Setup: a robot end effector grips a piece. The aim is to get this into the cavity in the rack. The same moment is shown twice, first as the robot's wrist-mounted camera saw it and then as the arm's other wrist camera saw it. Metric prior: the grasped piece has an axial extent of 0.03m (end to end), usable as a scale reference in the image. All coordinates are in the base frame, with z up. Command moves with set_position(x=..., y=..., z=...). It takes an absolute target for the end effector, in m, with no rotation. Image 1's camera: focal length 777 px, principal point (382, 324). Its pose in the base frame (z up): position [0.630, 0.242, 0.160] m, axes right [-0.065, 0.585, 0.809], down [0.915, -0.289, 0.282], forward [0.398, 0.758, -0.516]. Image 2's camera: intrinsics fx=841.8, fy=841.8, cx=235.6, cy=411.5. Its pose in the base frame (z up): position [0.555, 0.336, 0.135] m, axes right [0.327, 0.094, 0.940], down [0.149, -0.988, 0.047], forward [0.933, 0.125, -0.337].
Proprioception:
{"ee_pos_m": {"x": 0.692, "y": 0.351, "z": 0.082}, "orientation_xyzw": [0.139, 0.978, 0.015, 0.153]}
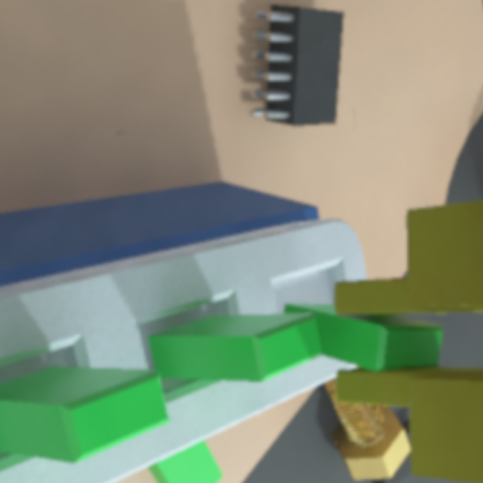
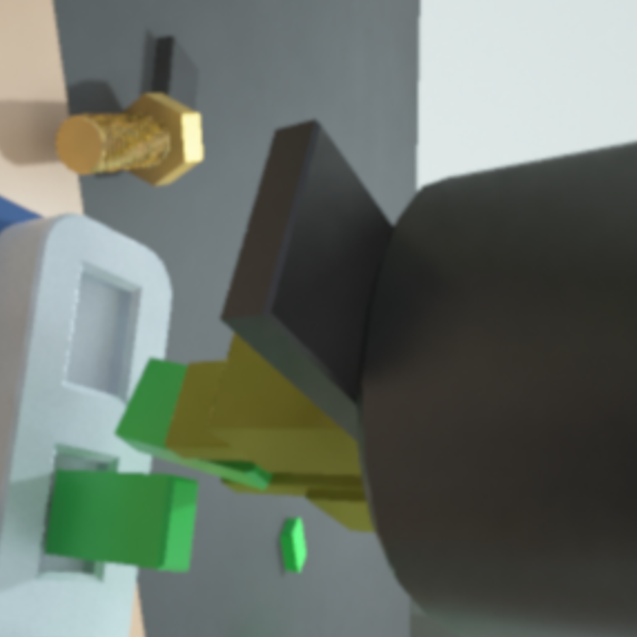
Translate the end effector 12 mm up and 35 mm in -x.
set_position(x=0.657, y=0.351, z=0.094)

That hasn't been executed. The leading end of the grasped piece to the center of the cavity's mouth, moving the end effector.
set_position(x=0.695, y=0.365, z=0.072)
